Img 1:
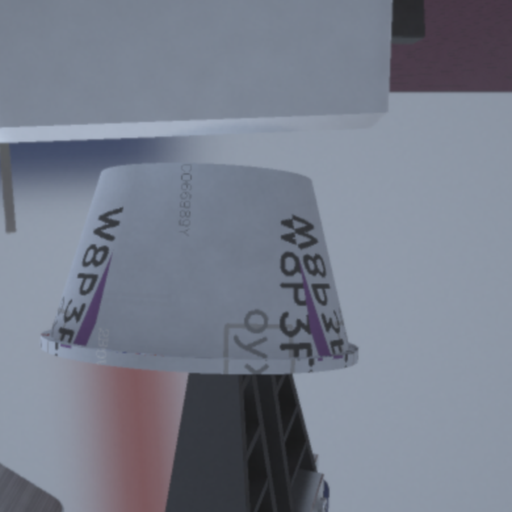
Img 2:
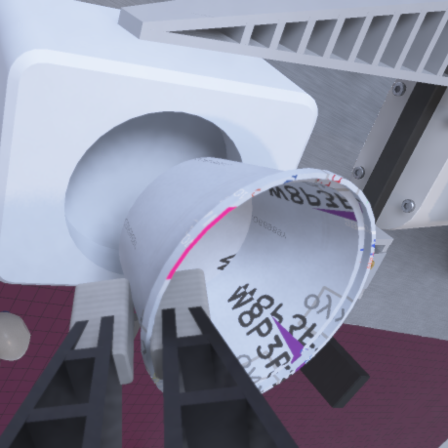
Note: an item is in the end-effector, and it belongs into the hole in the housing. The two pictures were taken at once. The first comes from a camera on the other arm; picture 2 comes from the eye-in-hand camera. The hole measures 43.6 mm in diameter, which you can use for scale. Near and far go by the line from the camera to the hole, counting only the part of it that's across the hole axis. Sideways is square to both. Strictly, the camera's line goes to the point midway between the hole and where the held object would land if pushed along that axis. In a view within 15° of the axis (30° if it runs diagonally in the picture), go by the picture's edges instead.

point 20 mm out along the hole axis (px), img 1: x=193, y=241
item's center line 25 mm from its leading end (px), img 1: x=199, y=324
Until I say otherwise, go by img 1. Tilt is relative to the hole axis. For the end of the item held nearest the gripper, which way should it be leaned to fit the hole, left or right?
right
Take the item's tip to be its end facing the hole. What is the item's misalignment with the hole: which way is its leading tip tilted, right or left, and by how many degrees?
Right, 4 degrees
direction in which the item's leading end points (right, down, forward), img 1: [0.04, -1.00, -0.05]
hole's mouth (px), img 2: x=157, y=201
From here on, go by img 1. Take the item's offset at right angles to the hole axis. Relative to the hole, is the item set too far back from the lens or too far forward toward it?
Too far forward toward the lens, 6.0 mm.
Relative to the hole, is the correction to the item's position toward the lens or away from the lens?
Away from the lens
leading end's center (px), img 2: x=189, y=231
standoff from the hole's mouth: 8.2 mm
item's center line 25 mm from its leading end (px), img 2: x=254, y=290
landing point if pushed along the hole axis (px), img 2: x=178, y=212
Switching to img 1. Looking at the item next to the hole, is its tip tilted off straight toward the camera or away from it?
Its tip is tilted off away from the camera.
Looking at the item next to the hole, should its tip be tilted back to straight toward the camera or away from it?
Its tip should be tilted back toward the camera.
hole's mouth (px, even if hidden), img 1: x=189, y=129
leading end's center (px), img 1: x=206, y=178
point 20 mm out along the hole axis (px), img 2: x=183, y=249
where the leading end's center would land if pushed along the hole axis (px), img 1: x=204, y=129
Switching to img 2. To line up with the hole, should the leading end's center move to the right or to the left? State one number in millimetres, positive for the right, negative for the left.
-2.9
